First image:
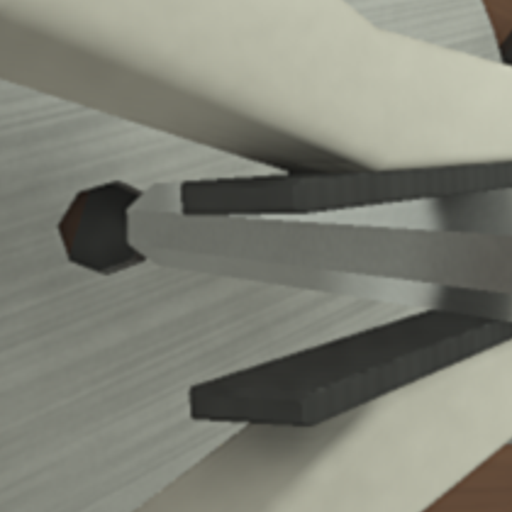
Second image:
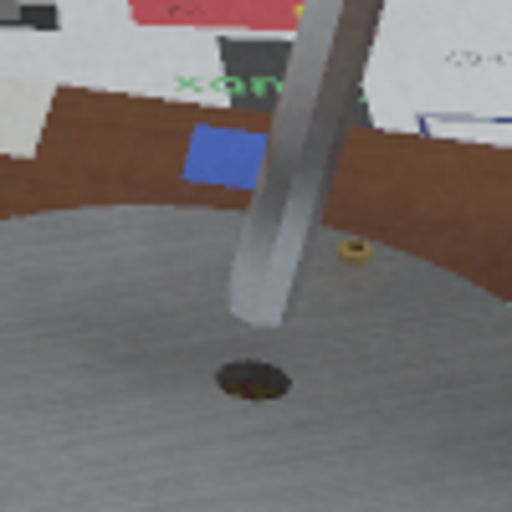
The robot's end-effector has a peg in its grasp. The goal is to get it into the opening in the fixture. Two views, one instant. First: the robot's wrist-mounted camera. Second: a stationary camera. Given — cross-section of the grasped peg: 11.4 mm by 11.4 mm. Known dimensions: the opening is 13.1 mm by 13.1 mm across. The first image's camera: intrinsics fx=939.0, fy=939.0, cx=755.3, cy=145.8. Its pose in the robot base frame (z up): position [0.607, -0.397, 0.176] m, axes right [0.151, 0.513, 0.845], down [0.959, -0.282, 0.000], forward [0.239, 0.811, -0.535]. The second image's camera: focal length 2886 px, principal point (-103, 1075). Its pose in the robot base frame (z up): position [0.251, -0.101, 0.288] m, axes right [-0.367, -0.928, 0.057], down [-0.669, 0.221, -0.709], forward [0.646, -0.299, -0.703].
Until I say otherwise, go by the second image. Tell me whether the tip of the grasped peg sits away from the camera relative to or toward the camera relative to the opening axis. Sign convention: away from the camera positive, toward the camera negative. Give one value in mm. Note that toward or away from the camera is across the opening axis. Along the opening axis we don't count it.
-1.6
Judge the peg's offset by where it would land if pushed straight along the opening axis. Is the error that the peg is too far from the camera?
No
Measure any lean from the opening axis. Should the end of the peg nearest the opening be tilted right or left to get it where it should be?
right
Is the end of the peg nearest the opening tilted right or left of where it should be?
left
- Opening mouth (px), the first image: (112, 227)
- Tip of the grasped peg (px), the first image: (174, 222)
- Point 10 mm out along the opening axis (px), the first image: (146, 230)
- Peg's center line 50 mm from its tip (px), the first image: (362, 238)
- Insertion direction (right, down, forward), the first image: [-0.84, 0.00, 0.53]
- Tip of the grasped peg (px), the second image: (258, 307)
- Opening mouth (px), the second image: (252, 380)
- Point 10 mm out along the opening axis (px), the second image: (261, 329)
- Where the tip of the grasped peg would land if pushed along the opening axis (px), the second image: (246, 384)
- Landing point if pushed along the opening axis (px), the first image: (122, 218)
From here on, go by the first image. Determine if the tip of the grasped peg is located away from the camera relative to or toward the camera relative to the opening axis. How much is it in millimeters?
Away, 1.1 mm
